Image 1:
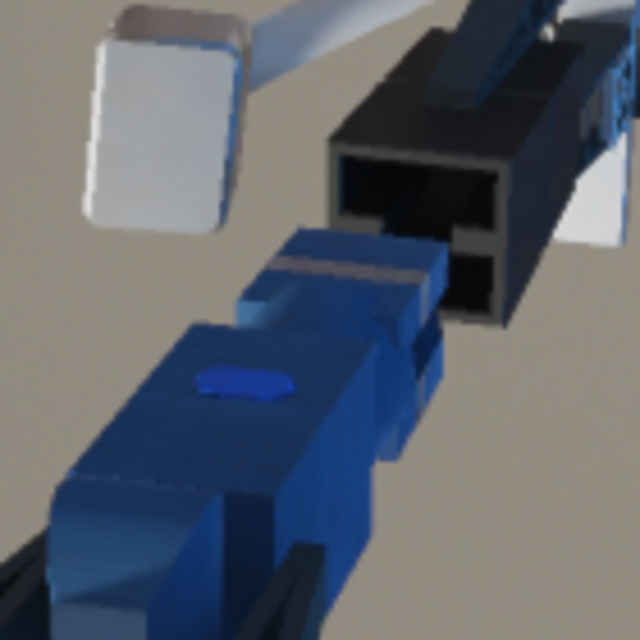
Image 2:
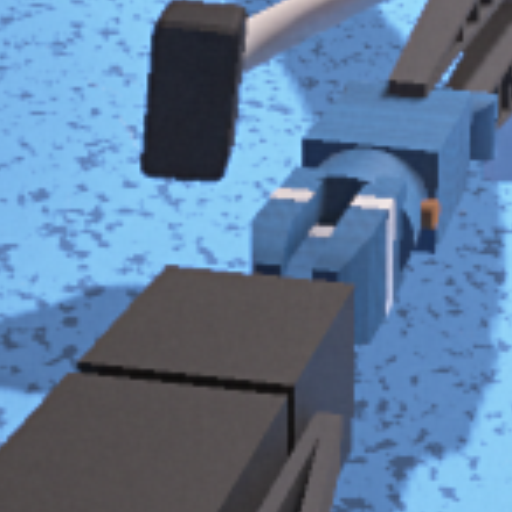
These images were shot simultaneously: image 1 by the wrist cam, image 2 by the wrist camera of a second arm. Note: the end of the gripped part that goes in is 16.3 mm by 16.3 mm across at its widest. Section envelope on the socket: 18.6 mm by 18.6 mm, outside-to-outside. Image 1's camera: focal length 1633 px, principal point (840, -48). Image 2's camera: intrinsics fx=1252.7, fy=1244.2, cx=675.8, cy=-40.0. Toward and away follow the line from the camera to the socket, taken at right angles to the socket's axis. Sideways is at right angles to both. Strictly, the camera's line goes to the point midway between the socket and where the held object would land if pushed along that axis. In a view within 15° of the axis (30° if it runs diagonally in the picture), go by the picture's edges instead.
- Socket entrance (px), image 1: (417, 236)
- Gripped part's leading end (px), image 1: (387, 279)
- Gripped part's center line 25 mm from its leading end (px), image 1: (307, 396)
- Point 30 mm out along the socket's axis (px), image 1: (330, 362)
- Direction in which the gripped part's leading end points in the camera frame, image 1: [0.05, -0.26, 0.96]
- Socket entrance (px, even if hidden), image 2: (262, 355)
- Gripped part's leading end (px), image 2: (296, 304)
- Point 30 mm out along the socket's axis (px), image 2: (342, 236)
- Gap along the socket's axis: 11.6 mm
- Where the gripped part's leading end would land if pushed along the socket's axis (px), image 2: (262, 355)
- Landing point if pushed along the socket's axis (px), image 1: (417, 235)
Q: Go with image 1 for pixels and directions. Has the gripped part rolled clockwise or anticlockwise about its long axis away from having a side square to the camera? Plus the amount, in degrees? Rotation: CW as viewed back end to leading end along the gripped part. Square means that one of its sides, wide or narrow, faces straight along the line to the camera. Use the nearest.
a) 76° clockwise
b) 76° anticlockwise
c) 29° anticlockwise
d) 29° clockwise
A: c
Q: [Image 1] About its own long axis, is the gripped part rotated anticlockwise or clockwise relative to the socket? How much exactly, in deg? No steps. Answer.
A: 0°
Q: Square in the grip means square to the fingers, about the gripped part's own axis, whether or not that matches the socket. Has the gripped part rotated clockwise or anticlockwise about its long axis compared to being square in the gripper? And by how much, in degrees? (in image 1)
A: 0°
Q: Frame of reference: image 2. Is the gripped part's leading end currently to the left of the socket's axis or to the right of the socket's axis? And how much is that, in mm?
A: 0.0 mm
